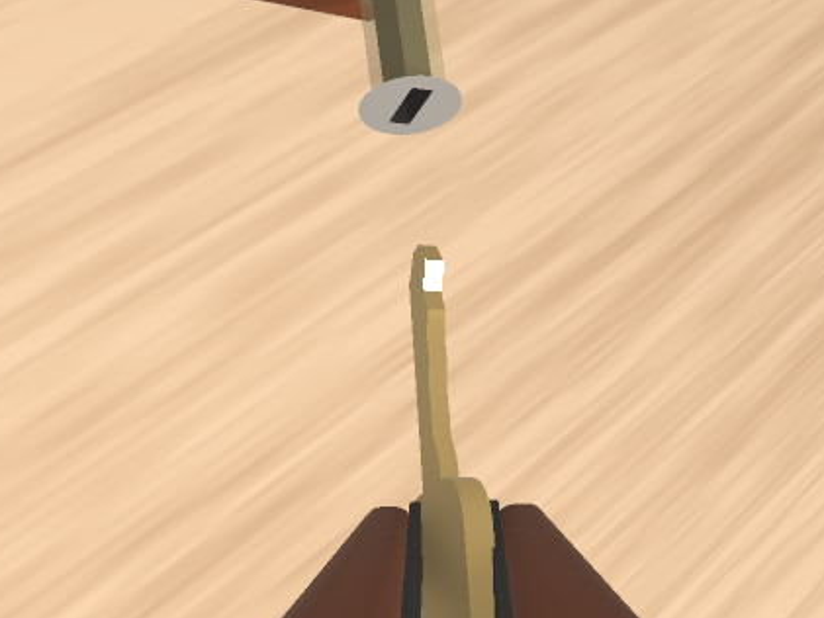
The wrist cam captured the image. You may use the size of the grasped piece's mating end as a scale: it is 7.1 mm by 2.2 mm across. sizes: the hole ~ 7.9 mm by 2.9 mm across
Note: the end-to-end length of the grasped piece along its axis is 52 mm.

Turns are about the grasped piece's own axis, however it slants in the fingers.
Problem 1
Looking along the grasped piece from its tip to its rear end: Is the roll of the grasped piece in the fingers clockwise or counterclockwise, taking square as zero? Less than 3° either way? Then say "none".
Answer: counterclockwise
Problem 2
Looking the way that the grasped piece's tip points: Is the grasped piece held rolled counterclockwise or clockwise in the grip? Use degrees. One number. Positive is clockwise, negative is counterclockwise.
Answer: +18.8
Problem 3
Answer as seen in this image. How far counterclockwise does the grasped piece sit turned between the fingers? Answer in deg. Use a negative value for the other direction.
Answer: -18.8
